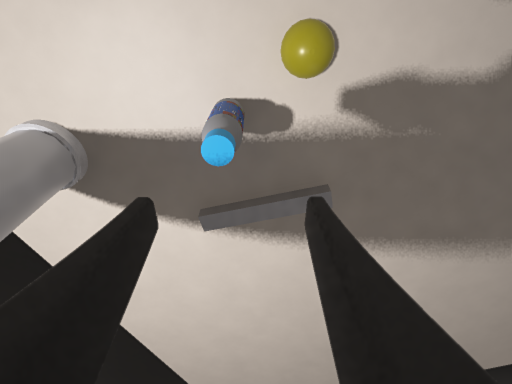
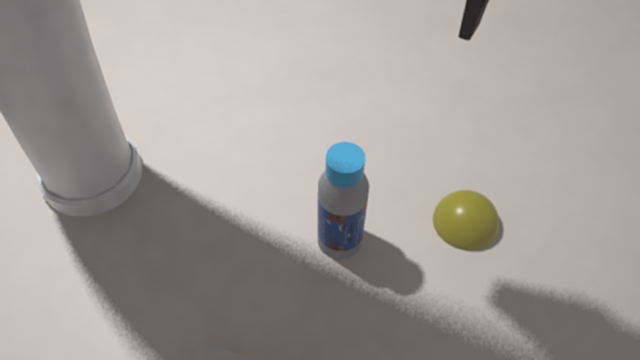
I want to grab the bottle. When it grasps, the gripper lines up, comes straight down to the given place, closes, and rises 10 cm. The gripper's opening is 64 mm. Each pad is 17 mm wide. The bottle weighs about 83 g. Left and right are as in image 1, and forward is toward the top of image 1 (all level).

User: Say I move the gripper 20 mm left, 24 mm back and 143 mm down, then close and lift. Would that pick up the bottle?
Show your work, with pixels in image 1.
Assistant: Open fingertips: (186, 144) and (255, 144)
Their height above the table: 91 mm
Way in: clear.
The fingers overlap it by 25 mm from their tips.
Width at the pads: 30 mm
Once gripped, the pads press on it about 20° from head-on.
Weight: about 83 g
Center of mass: (224, 127), 4 mm horizontally from the middle of where it's gripped
The pads can hold that.
Answer: Yes.
